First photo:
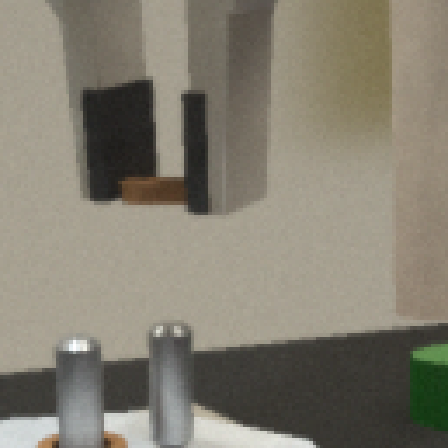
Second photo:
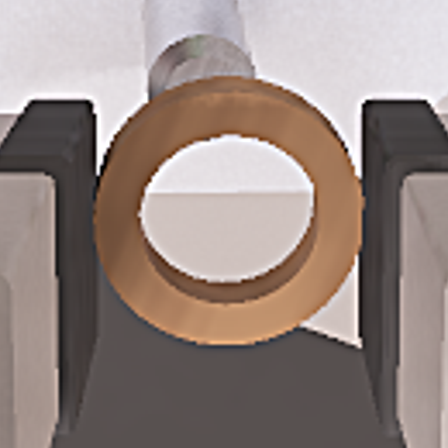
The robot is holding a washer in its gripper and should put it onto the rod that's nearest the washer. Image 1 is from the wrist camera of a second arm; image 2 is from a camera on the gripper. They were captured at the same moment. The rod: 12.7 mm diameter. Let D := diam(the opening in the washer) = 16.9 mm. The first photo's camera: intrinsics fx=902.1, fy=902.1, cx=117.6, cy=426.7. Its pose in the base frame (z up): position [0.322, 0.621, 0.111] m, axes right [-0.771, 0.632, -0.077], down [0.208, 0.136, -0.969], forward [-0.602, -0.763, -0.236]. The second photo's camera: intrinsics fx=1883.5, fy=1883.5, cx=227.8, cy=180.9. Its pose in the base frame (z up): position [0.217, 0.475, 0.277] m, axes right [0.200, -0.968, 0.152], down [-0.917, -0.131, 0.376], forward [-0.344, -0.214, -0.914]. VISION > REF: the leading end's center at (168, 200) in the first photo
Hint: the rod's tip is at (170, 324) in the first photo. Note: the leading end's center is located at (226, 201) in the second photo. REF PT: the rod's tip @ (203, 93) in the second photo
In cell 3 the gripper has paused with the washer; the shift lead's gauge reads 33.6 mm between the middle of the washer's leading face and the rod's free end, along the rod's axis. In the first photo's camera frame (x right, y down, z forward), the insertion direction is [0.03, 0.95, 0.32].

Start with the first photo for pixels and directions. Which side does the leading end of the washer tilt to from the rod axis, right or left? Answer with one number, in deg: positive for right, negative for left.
0
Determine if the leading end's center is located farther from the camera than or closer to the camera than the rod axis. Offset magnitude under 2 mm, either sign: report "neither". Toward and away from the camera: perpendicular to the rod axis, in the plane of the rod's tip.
neither
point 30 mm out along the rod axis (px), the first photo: (169, 214)
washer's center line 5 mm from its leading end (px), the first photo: (167, 181)
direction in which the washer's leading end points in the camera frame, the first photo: [0.03, 0.95, 0.32]
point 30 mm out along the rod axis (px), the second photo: (218, 185)
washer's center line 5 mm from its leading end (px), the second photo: (229, 220)
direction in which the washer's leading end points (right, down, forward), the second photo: [-0.06, -0.34, 0.94]
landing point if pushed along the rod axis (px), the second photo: (208, 95)
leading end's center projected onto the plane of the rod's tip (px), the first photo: (169, 323)
